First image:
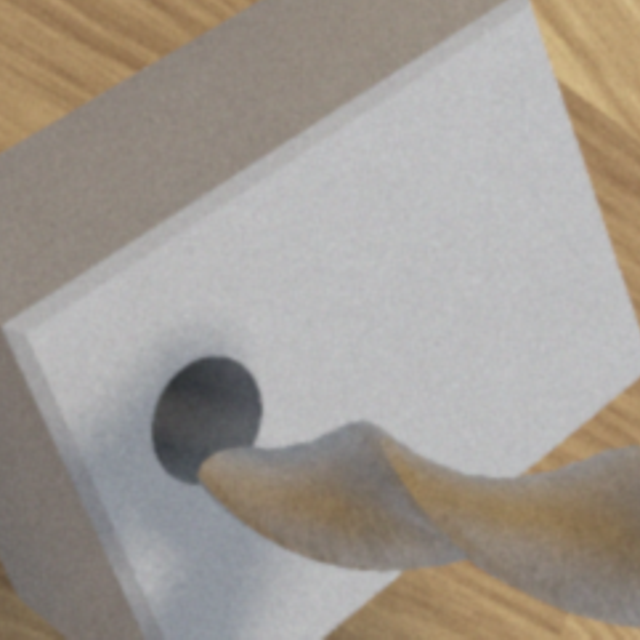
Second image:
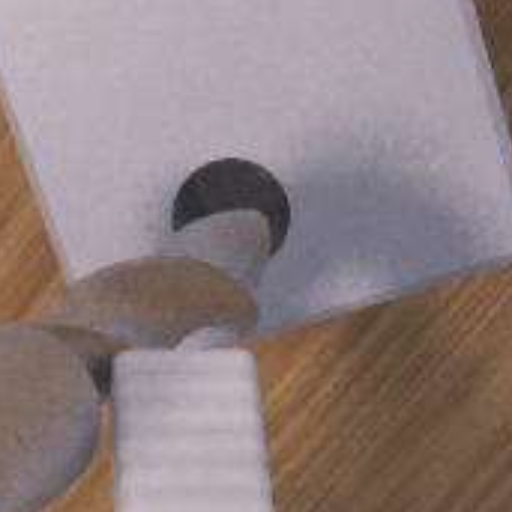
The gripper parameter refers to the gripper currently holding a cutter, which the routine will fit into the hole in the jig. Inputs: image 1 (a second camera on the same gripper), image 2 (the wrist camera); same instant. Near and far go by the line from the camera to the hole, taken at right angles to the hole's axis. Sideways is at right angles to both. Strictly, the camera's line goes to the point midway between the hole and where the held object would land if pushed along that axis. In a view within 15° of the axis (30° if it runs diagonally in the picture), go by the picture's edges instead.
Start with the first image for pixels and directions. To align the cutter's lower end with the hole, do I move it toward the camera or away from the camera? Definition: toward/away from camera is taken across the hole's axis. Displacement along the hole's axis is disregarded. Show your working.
The first image: leading end at [253, 477], hole at [208, 420]
The second image: leading end at [237, 266], hole at [230, 217]
Let g be the gap along the axis, d the offset away from the first image's camera, and s the offset downward in the first image
s ≈ 2.6 mm
In the first image it looks 5.9 mm out along the axis: 0.58 g + 0.81 d - 0.01 s = 5.9
In the second image it looks 4.7 mm out along the axis: 0.21 g - 0.87 d + 0.44 s = 4.7
Solving: g = 11.9 mm, d = -1.2 mm
So: Away
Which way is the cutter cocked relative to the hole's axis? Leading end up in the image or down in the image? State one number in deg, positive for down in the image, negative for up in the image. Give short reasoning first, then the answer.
Leading end at [253, 477]
30 mm back along its center line: [482, 512]
If it were straight, that would be at [469, 596]
The difference has a component of 80.6 px up in the image
At about 13.58 px/mm, that's 80.6 / 13.58 = 5.9 mm
Its rear end leans asin(5.9 / 30) = 11° that way, so its leading end points down in the image
So: 11
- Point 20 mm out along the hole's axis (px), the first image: [328, 483]
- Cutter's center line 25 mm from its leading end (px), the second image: [170, 311]
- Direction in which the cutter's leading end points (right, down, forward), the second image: [0.35, -0.28, 0.89]
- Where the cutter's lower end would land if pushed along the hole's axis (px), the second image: [242, 240]
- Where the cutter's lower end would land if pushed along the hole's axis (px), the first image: [186, 440]
